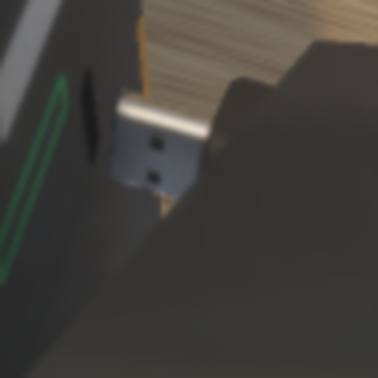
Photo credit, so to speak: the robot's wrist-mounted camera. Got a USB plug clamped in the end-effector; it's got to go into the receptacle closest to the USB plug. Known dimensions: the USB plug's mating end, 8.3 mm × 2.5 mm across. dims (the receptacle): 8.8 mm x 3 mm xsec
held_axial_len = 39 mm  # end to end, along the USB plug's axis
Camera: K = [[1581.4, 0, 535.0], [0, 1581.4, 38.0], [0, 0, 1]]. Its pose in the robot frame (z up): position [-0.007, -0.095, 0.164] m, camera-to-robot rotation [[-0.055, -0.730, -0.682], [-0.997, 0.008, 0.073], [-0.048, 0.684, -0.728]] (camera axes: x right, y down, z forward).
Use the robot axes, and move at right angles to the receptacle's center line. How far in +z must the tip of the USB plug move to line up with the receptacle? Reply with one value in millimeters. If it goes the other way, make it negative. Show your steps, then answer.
Move down in the image ≈ -1.0 mm, along [-0.66, 0.10, 0.74]
Move away from the camera ≈ 0.8 mm, along [-0.73, 0.12, -0.67]
z: -1.0 × 0.74 + 0.8 × -0.67 = -1.3 mm
Answer: -1.3
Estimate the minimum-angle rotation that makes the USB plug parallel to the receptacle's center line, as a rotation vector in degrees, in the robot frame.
[7, -1, 7]
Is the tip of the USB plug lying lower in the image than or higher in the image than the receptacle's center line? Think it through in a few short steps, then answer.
Tip at (116, 135), receptacle at (90, 117)
Gap along the axis ≈ 2.2 mm
Pushed straight in, it lands at (85, 132)
Its miss has a component of 14.7 px down in the image
Scale that way ≈ 14.06 px/mm
Offset = 14.7 / 14.06 = 1.0 mm
Answer: lower
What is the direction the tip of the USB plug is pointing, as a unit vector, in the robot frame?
[0.28, 0.95, -0.13]
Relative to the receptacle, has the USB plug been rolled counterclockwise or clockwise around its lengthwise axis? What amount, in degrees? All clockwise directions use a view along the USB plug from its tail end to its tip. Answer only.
1° clockwise
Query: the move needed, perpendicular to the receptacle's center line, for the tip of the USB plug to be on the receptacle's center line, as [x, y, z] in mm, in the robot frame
[0.1, 0.0, -1.3]
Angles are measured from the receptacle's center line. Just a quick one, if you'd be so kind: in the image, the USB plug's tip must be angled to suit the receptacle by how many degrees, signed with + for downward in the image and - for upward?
+10°
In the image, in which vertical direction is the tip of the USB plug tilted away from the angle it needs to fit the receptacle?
Up
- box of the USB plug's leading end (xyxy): [108, 90, 124, 178]
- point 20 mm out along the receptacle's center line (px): (368, 146)
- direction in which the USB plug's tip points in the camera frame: [-0.96, -0.28, -0.03]
